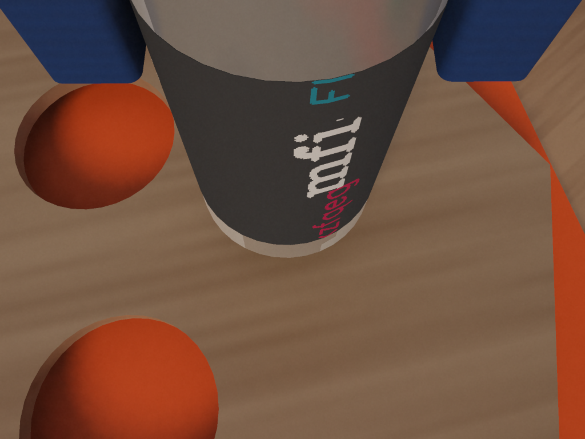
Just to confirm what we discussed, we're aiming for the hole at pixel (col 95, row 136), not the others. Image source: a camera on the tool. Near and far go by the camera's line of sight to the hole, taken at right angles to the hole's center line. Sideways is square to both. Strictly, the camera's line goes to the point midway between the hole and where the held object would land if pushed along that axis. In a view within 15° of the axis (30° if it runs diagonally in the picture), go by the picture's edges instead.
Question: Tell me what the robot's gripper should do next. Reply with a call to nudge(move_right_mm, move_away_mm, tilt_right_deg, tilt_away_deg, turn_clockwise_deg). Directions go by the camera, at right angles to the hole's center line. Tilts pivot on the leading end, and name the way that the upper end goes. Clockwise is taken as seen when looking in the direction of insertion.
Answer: nudge(-26.4, 25.7, -1, -1, 0)
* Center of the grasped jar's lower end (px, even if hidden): (285, 184)
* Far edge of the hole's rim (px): (73, 77)
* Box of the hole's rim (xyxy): [14, 71, 174, 208]
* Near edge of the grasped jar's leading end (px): (316, 242)
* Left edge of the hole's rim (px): (16, 166)
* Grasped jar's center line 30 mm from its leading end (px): (287, 55)
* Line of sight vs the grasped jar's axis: 26°
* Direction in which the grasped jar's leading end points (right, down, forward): [-0.02, 0.38, 0.93]
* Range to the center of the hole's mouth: 9.4 cm
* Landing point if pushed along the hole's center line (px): (286, 195)
